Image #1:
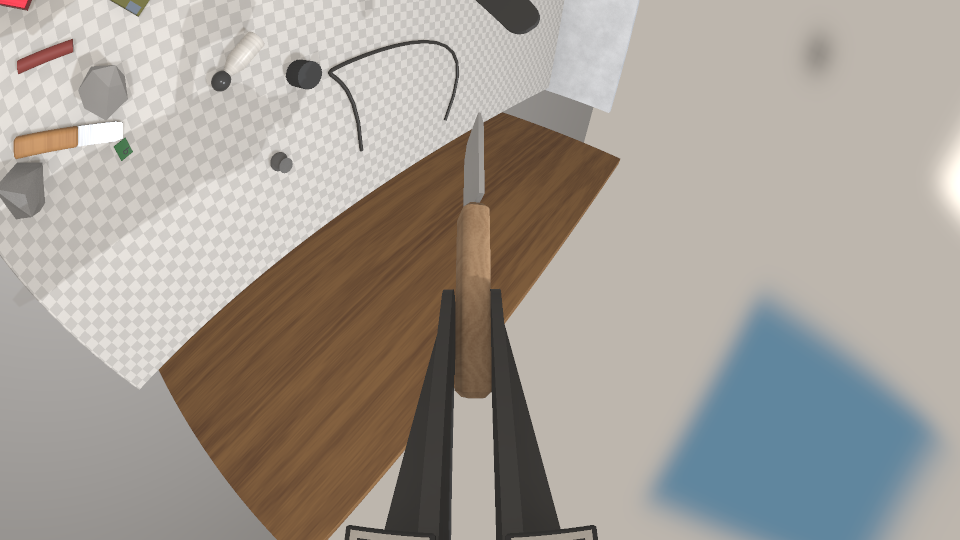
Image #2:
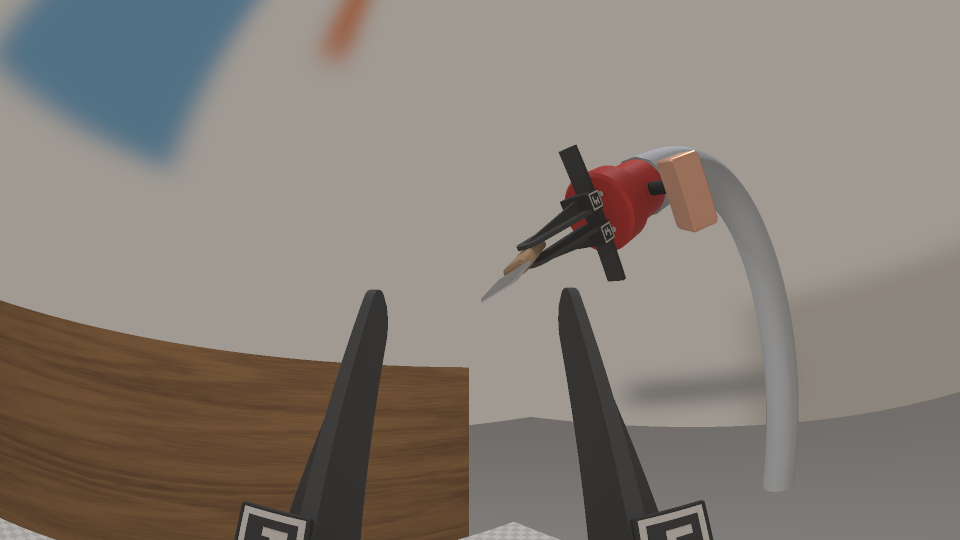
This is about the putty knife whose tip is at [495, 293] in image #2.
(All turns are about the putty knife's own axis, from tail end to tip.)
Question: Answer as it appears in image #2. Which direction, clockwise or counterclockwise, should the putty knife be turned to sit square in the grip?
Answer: Clockwise
